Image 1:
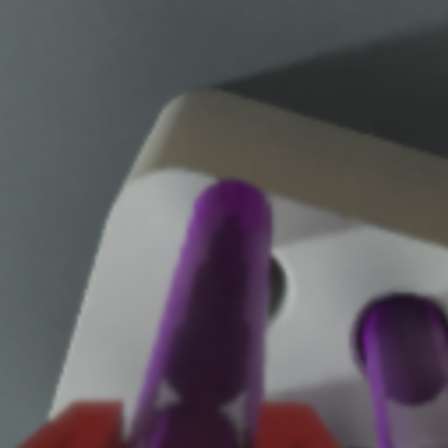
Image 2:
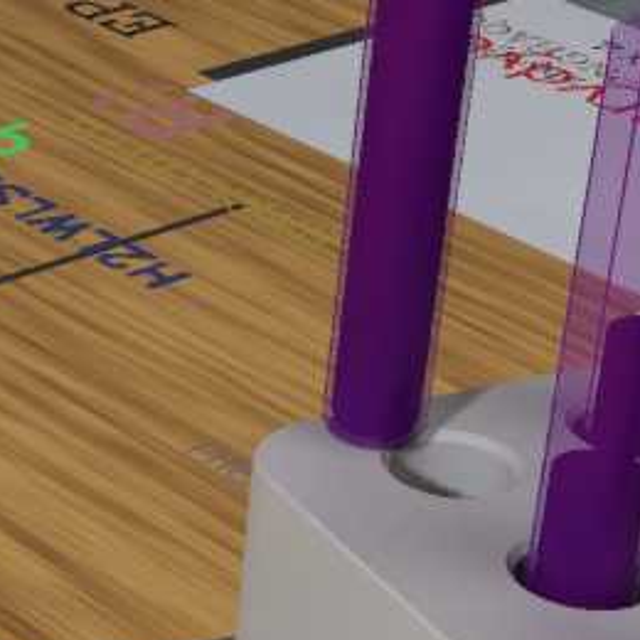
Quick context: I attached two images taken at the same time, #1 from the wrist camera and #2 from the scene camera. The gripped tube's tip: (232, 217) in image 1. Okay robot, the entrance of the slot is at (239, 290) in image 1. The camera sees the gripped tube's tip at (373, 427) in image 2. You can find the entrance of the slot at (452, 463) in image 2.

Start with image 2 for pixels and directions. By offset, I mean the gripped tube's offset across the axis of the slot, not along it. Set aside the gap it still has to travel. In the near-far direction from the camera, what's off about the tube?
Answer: It's too far from the camera.

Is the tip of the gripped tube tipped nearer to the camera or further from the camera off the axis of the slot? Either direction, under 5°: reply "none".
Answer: none

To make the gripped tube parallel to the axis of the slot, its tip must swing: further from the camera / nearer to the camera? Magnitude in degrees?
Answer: 0.0°

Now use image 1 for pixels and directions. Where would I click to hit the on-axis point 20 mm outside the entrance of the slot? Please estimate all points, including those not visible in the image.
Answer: (232, 355)

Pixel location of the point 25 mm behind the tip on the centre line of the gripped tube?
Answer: (220, 286)

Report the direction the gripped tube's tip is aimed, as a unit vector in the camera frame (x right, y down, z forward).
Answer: [0.06, -0.09, 0.99]

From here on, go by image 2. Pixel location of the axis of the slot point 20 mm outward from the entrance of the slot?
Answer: (484, 241)

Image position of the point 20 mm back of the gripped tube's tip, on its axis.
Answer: (400, 208)

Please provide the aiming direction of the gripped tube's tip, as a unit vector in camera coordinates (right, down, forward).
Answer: [-0.05, 0.86, 0.52]

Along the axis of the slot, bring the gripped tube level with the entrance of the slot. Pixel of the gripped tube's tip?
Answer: (373, 429)

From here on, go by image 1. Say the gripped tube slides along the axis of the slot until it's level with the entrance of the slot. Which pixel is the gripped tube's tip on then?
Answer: (232, 216)
